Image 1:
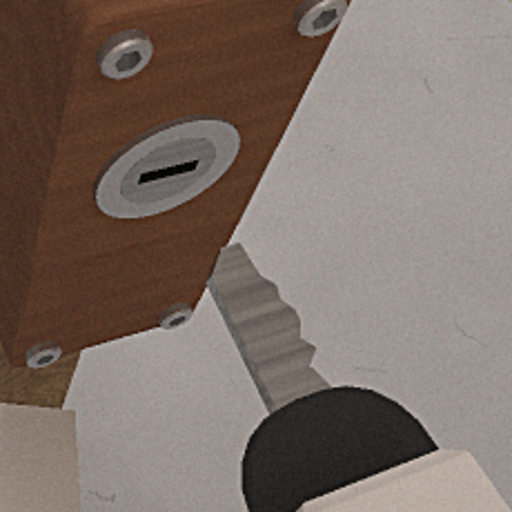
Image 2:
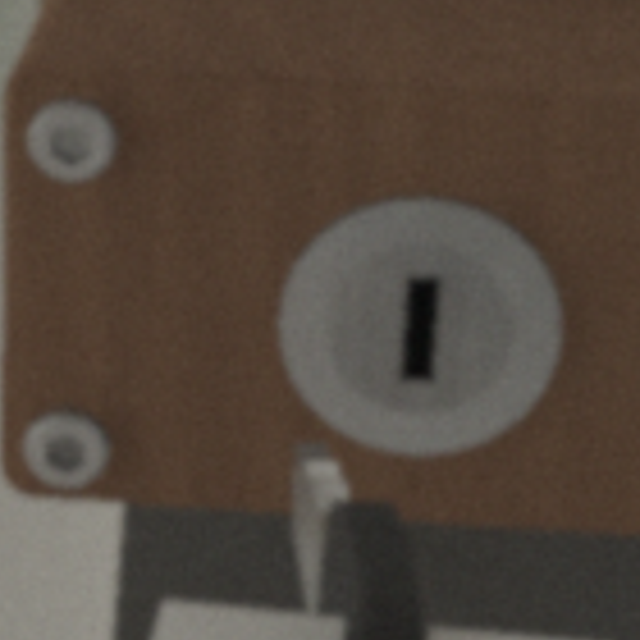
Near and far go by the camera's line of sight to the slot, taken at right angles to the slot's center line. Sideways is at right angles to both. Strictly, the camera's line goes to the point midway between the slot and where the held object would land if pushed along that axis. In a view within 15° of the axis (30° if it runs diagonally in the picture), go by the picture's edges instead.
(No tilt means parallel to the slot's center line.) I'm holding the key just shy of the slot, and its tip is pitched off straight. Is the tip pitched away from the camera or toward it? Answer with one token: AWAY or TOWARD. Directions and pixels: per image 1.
TOWARD
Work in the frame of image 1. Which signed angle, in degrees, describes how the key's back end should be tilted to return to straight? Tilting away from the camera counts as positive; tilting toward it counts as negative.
-8°
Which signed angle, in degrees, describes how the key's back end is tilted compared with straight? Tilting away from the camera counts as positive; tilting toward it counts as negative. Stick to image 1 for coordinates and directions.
+8°
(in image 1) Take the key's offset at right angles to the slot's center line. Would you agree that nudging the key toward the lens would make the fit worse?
Yes
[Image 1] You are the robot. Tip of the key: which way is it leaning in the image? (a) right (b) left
a
